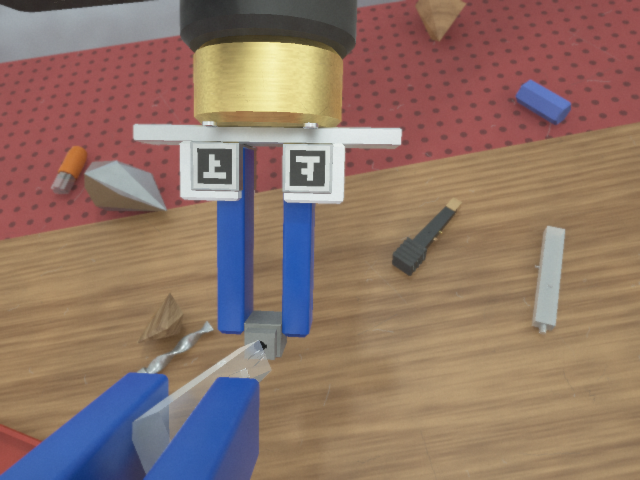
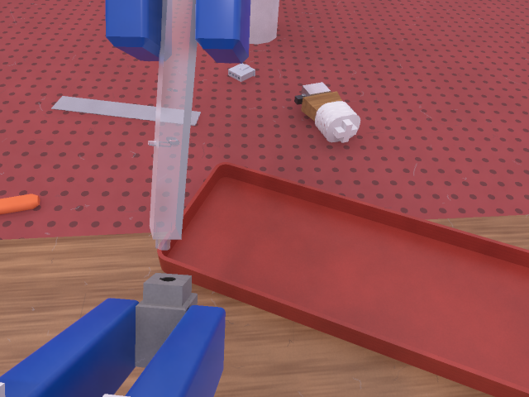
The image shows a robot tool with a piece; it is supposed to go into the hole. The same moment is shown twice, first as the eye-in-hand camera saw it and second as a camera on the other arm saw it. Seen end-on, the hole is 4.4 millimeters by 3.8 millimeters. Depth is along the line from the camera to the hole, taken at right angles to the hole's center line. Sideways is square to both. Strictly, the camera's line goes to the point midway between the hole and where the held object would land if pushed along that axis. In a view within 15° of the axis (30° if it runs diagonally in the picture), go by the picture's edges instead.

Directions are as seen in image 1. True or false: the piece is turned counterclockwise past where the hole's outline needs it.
True
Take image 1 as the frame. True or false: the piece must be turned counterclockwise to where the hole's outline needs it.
False
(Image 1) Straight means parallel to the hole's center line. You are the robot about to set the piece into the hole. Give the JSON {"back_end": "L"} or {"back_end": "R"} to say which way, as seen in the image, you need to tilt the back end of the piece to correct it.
{"back_end": "R"}
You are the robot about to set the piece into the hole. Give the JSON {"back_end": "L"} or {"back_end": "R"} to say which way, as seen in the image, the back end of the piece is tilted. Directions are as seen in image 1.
{"back_end": "L"}
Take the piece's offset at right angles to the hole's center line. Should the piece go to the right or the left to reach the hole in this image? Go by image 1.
The left
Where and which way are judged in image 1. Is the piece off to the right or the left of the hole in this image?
The right
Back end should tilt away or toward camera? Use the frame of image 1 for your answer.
away
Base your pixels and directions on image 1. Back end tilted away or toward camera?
toward
